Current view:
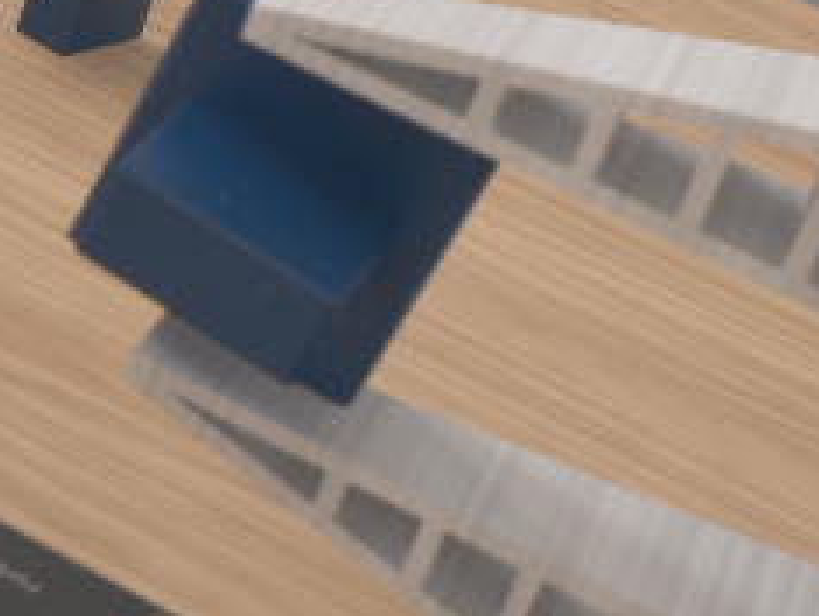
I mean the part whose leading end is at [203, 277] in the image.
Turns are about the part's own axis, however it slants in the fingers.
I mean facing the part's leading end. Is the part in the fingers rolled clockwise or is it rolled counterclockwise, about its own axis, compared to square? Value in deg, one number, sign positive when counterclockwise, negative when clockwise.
-9

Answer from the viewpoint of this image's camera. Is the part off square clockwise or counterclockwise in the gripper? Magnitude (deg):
clockwise, 9°

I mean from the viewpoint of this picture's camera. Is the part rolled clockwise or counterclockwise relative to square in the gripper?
clockwise

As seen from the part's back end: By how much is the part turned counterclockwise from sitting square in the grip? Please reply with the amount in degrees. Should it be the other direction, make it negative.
9
